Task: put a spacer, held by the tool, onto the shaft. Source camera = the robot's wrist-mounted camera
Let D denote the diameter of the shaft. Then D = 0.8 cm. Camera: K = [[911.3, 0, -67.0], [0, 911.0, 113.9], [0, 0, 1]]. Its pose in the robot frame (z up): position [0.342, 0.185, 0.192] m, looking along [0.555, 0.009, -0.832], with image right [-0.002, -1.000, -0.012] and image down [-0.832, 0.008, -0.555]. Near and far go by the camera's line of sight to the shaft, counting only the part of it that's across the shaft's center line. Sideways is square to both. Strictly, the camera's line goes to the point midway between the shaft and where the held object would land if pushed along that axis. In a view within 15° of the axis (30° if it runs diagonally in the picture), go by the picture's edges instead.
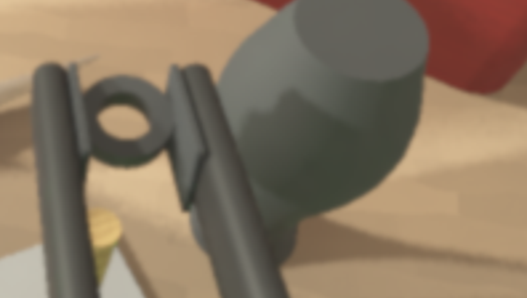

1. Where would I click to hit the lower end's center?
(122, 129)

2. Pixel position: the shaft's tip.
(99, 226)

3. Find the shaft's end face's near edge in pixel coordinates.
(94, 244)

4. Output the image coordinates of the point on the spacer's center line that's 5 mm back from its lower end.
(125, 115)

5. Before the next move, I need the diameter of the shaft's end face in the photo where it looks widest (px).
43

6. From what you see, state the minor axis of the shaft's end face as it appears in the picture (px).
37

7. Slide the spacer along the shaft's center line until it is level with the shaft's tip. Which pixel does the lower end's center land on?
(106, 180)

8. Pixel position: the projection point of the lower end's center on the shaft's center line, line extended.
(114, 178)

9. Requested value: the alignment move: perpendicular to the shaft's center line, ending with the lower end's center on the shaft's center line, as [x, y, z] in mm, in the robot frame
[-10.1, 2.4, 0.0]

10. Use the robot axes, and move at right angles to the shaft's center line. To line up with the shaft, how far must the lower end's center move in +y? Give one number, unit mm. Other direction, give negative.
+2.4

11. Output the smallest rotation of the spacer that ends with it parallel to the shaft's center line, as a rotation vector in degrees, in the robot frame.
[2, 4, 0]

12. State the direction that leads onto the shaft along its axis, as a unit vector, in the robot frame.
[0.00, 0.00, -1.00]

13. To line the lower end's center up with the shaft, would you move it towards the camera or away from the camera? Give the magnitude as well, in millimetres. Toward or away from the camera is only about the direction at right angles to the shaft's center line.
10.3 mm towards

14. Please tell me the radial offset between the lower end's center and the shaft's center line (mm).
10.4
